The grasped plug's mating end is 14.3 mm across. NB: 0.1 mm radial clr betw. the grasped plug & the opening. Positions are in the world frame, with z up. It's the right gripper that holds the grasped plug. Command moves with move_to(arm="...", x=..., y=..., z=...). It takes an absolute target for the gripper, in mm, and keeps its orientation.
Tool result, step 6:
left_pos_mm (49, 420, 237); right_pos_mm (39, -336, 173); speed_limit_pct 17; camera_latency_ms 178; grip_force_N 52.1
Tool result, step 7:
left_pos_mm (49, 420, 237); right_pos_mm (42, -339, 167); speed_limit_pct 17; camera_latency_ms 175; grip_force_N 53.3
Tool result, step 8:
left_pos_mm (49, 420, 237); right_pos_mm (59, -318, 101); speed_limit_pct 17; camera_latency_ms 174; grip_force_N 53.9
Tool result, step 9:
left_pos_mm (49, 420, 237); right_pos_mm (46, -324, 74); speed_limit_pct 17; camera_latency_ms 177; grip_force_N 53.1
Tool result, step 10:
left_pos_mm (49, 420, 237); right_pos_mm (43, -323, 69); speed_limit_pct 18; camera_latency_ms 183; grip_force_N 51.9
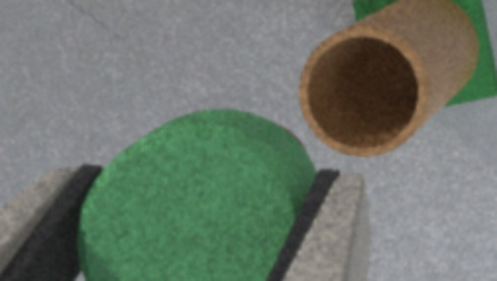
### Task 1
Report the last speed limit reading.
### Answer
18%

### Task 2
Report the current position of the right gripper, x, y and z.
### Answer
(43, -323, 69)

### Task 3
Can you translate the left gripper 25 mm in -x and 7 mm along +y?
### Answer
move_to(arm="left", x=24, y=427, z=237)
